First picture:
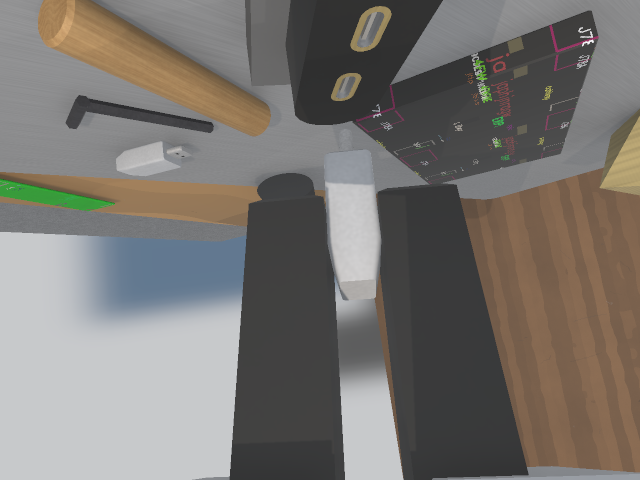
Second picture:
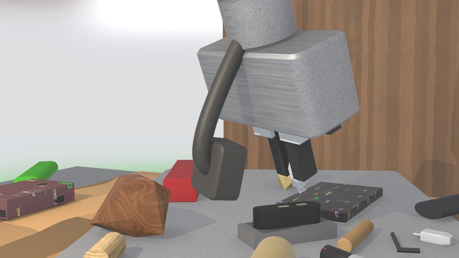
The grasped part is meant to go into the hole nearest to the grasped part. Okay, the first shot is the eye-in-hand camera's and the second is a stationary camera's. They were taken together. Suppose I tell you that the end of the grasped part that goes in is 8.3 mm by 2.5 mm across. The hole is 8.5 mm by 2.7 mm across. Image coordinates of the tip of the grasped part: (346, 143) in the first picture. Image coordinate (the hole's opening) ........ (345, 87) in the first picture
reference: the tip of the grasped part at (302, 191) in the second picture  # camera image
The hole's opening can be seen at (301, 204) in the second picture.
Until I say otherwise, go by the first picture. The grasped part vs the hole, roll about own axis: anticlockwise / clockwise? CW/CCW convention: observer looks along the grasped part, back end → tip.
anticlockwise
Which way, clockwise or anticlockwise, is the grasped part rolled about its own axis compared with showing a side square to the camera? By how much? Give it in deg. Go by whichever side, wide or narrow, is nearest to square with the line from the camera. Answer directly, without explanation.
0 degrees
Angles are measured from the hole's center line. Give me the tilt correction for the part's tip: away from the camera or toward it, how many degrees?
Toward the camera, 22°
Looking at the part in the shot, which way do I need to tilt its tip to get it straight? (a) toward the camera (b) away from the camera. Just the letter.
a
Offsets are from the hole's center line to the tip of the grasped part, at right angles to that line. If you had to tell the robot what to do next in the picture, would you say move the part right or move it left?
I'd say move it right.
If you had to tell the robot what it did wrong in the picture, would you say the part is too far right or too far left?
I'd say it's too far left.
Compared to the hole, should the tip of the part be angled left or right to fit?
Left.
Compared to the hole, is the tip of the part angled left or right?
Right.
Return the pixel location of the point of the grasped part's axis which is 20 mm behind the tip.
(353, 230)
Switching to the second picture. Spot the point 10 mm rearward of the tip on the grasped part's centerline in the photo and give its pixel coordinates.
(300, 181)
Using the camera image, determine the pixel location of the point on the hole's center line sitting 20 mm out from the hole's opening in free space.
(301, 181)
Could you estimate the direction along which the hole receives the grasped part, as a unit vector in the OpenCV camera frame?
[0.01, 1.00, 0.09]
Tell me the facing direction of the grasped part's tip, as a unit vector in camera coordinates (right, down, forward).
[0.26, 0.90, 0.36]
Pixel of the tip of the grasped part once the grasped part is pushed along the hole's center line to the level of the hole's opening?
(302, 204)
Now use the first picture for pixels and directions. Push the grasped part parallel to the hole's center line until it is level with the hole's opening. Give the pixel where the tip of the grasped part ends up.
(337, 88)
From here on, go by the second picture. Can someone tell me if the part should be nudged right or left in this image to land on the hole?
It should be nudged left.
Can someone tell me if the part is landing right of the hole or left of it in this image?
It's landing right of it.
